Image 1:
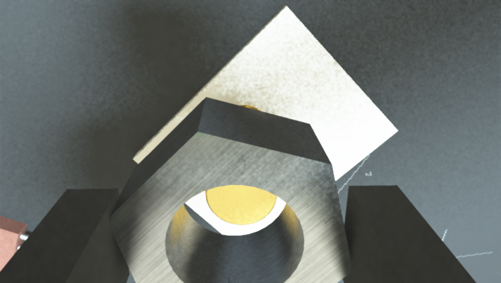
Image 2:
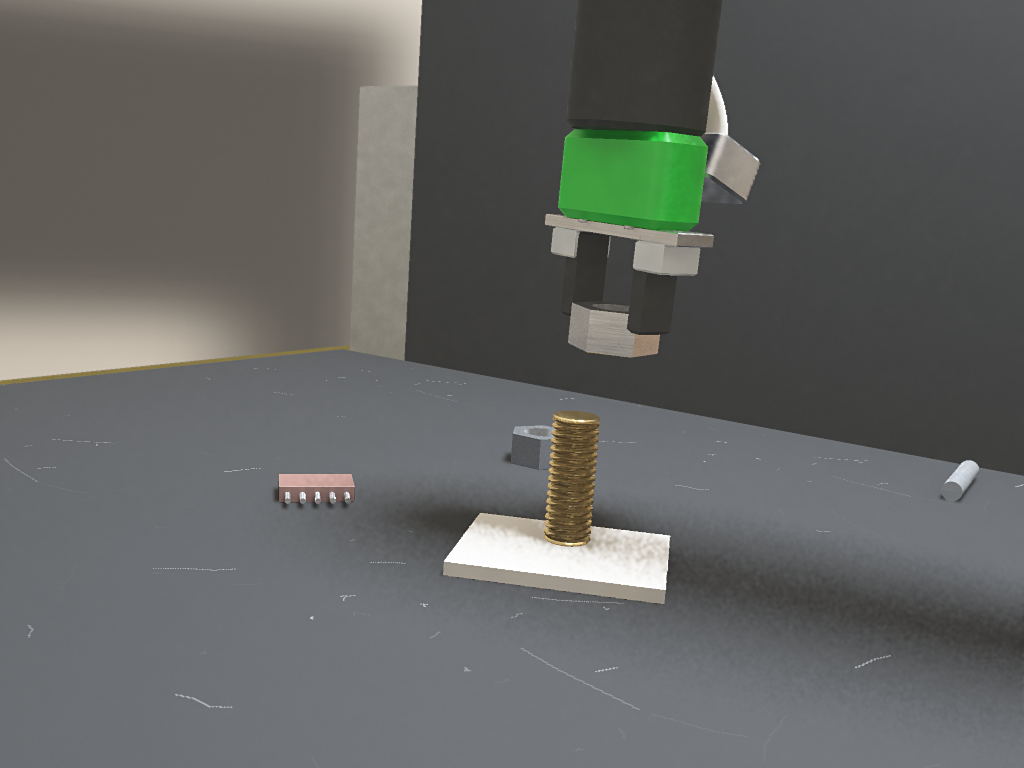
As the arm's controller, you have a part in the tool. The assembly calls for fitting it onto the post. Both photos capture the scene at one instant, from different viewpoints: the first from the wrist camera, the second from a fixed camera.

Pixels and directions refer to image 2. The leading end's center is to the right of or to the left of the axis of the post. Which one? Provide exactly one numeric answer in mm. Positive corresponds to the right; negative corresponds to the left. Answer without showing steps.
14.7

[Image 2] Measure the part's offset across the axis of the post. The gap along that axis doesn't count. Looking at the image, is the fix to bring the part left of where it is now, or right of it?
The fix is to bring it left.

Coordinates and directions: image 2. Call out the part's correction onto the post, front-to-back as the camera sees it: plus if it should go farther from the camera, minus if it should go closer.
-13.3 mm

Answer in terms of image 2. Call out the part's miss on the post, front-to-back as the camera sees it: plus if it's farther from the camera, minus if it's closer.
+13.3 mm

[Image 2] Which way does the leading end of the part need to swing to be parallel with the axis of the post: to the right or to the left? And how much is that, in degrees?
Right, 2°

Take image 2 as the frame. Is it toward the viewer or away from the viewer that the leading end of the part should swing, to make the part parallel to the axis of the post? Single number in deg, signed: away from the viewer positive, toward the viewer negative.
-2
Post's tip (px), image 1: (241, 195)
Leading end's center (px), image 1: (234, 189)
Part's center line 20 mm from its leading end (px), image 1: (235, 245)
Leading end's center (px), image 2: (612, 348)
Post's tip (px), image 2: (576, 415)
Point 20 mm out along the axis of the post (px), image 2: (579, 374)
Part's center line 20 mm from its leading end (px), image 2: (616, 308)
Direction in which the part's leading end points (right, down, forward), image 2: [-0.09, 0.97, 0.21]
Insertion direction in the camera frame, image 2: [-0.07, 0.98, 0.17]
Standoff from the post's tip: 32.1 mm
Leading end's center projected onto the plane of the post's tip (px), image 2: (606, 412)
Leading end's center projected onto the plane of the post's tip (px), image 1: (239, 137)
